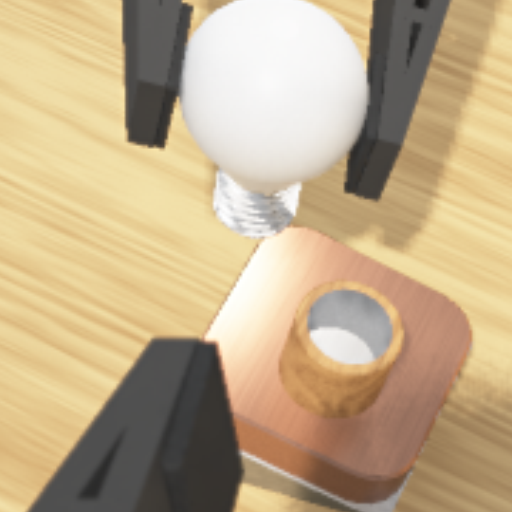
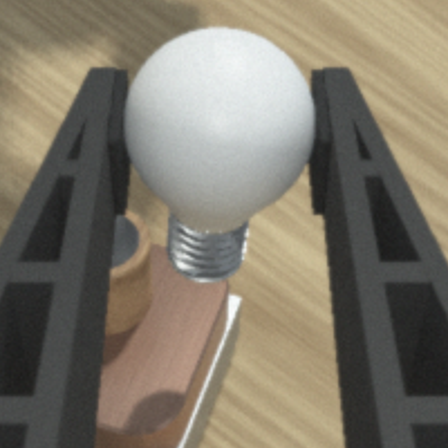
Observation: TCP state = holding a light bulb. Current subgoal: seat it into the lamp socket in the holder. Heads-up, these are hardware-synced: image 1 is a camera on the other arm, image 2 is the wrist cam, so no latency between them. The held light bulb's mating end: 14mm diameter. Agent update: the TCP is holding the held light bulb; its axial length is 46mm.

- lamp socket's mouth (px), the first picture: (350, 326)
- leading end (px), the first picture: (254, 208)
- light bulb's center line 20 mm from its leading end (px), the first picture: (266, 136)
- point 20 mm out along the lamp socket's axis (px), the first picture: (375, 267)
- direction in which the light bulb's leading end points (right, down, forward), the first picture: [-0.28, 0.47, 0.84]
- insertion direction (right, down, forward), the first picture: [-0.34, 0.44, 0.83]
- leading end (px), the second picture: (205, 254)
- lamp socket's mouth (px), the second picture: (99, 240)
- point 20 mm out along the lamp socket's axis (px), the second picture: (92, 166)
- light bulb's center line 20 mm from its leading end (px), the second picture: (213, 175)
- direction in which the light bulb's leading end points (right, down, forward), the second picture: [-0.08, 0.73, 0.68]
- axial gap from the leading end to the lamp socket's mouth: 11 mm
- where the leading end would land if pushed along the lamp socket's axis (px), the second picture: (204, 294)
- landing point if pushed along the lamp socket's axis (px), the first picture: (244, 242)
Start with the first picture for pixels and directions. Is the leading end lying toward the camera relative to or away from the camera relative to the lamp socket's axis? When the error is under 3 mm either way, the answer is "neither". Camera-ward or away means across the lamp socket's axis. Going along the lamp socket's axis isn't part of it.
away
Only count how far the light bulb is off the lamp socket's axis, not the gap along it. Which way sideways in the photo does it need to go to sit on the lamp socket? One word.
right
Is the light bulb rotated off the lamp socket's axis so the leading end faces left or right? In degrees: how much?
right, 4°
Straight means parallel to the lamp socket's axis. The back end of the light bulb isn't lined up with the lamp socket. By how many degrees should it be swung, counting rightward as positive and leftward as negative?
+4°
